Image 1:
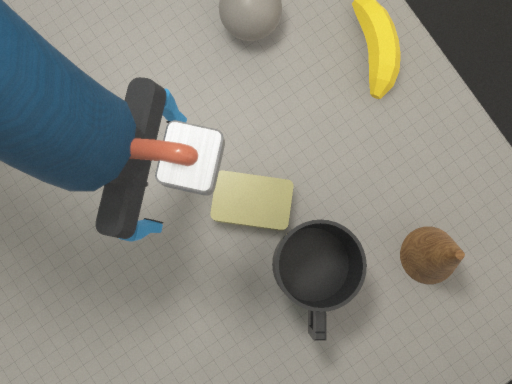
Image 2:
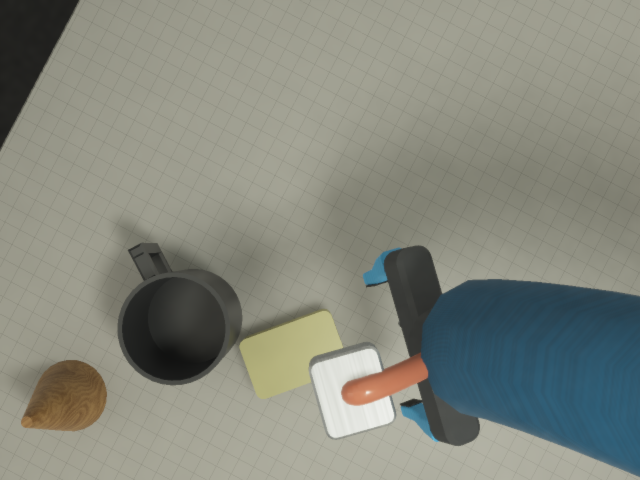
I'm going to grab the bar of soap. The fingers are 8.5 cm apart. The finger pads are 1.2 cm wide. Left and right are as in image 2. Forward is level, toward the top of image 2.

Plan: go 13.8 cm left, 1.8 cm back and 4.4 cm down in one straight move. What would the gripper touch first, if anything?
The mug
